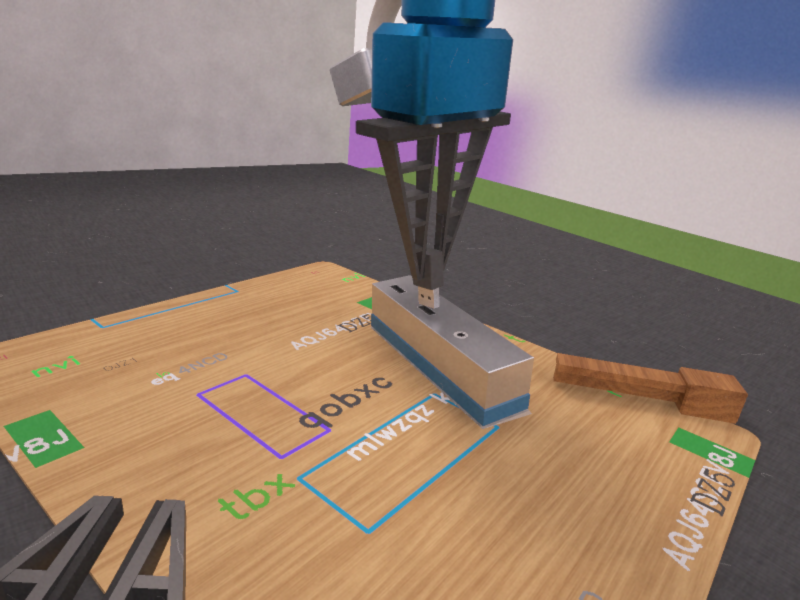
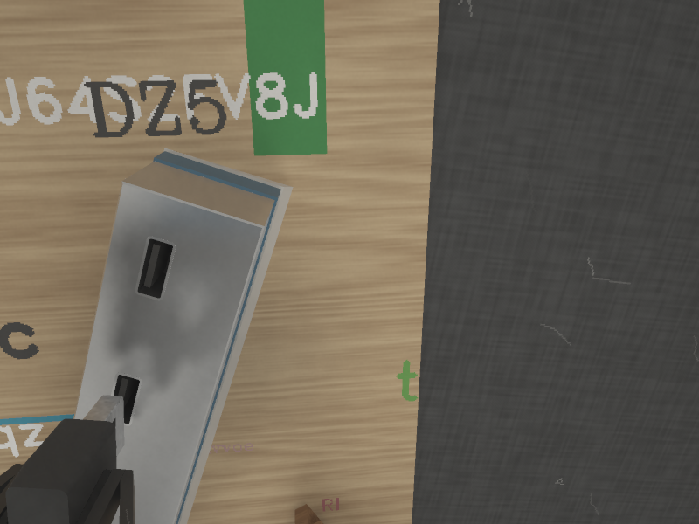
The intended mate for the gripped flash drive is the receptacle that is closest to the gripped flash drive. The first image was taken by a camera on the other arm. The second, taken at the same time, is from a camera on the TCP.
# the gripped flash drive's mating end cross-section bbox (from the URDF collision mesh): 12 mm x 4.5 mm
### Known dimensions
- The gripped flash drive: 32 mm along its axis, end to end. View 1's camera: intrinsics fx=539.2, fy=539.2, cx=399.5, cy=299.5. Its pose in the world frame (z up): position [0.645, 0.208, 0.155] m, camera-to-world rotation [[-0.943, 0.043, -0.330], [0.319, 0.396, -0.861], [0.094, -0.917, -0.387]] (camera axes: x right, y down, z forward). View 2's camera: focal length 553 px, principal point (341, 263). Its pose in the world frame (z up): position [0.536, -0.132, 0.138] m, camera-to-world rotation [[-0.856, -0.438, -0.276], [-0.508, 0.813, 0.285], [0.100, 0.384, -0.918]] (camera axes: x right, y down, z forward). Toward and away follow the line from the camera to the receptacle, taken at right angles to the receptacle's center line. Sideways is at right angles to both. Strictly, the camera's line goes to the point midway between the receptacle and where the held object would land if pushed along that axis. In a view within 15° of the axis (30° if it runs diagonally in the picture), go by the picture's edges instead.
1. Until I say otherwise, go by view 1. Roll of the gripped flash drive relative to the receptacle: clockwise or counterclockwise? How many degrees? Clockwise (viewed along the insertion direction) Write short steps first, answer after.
Across its leading end, its midline runs from (421, 302) to (437, 307)
Matched to the receptacle, that would run from (423, 302) to (435, 308)
So it's rolled about 14° counterclockwise
So: counterclockwise, 14°
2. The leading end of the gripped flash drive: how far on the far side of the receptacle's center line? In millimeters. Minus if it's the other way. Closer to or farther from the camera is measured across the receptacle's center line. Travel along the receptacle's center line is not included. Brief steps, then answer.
View 1: leading end at (429, 305), receptacle at (426, 310)
View 2: leading end at (113, 419), receptacle at (123, 399)
Let g be the gap along the axis, d the offset away from view 1's camera, and s the offset to the right in view 1
s ≈ 1.2 mm
In view 1 it looks 2.8 mm out along the axis: 0.89 g + 0.45 d = 2.8
In view 2 it looks 4.6 mm out along the axis: 0.64 g - 0.73 d + 0.26 s = 4.6
Solving: g = 4.2 mm, d = -2.2 mm
So: -2.2
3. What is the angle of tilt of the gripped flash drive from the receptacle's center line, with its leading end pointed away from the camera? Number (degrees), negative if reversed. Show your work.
If it were straight, the gripped flash drive would be seen about 64° from end-on
It's seen about 68° from end-on
Its rear end leans 68 - 64 = 4° away from the camera, so its leading end points towards the camera
So: -4
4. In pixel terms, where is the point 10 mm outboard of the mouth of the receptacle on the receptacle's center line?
(427, 294)
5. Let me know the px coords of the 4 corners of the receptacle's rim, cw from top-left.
(417, 306), (424, 305), (436, 313), (429, 315)
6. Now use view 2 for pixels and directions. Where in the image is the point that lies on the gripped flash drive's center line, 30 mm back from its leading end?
(43, 519)
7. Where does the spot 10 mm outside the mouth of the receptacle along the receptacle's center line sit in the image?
(106, 428)
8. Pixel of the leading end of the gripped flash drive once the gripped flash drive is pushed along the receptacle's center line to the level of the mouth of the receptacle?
(120, 408)
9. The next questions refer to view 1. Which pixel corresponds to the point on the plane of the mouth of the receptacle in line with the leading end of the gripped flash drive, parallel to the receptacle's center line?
(428, 311)
